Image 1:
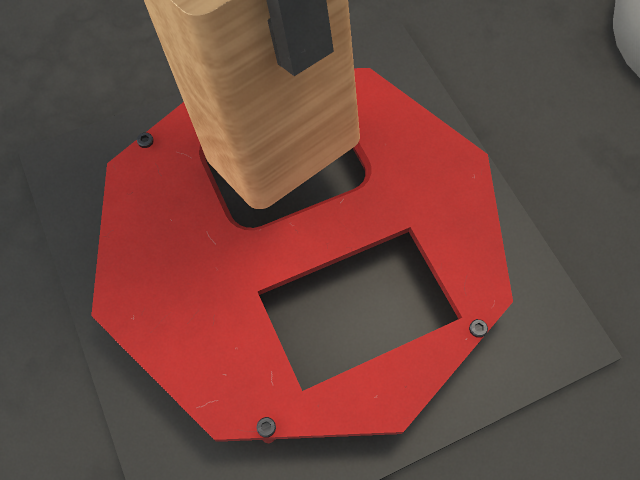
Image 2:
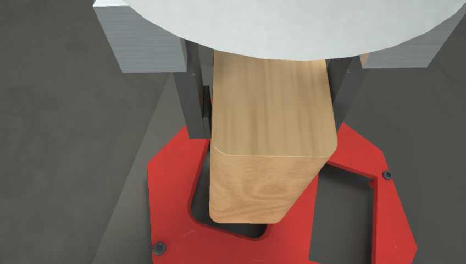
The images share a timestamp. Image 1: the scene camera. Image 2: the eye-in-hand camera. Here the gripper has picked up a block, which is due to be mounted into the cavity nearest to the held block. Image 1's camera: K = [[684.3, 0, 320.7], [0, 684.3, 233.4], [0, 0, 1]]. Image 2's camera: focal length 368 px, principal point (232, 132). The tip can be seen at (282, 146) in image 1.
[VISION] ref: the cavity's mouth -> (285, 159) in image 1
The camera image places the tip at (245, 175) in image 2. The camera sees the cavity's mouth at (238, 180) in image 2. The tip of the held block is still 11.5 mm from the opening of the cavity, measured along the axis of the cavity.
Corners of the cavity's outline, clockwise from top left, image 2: (214, 127), (282, 149), (266, 241), (186, 217)

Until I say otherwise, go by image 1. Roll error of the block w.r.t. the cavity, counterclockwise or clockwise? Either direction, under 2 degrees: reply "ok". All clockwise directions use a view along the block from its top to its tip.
Counterclockwise

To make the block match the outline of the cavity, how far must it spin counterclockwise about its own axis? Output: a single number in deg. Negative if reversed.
-14
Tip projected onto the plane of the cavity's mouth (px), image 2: (239, 183)

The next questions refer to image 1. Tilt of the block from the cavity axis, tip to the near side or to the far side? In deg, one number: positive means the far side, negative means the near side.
-7

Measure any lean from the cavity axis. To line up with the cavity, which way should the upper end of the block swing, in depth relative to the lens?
Toward the lens

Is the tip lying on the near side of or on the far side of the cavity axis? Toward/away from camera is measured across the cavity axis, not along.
Near side

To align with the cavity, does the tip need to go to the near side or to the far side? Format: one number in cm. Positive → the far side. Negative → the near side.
0.13
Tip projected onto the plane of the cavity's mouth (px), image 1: (283, 162)
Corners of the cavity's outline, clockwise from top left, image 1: (197, 141), (326, 94), (373, 178), (239, 232)
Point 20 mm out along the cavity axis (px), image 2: (248, 166)
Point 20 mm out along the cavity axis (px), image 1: (283, 130)
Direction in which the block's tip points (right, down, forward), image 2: [-0.07, 0.45, 0.89]
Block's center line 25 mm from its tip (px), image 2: (251, 156)

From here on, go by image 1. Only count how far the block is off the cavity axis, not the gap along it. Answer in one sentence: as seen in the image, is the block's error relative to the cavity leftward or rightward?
Its error is leftward.

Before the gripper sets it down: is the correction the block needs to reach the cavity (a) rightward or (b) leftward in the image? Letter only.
a

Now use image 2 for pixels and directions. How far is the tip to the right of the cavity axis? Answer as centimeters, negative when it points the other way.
0.07

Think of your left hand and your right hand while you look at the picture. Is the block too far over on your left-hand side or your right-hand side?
It's too far over on the right-hand side.
